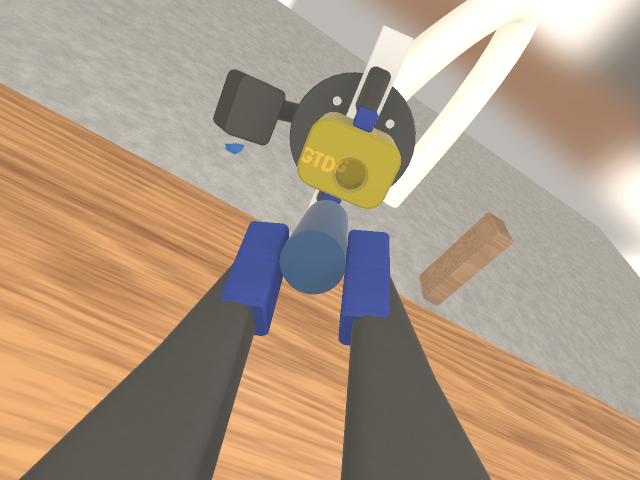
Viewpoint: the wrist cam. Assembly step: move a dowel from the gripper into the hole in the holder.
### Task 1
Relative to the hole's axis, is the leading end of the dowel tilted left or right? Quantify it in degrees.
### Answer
1 deg left
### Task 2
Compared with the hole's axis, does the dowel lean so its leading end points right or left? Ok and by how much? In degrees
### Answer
1 deg left
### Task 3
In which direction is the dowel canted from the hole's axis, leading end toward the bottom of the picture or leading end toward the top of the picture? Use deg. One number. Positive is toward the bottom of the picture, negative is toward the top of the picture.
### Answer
8
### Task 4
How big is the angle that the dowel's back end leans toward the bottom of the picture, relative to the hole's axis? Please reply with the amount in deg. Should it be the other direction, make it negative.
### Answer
-8
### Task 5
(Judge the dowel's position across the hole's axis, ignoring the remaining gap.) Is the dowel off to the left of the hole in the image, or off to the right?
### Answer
It's off to the left.
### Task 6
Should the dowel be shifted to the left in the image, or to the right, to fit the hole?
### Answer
It should be shifted to the right.
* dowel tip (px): [326, 221]
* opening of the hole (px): [350, 175]
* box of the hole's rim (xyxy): [335, 160, 365, 190]
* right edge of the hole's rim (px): [365, 176]
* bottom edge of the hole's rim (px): [349, 190]
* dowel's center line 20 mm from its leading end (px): [320, 238]
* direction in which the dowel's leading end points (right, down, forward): [0.08, -0.23, 0.97]
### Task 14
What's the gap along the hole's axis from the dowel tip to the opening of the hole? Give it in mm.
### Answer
Can't tell exactly from nearly end-on: about 56 to 75 mm. A side view would settle it.
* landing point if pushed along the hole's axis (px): [338, 173]
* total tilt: 8 deg
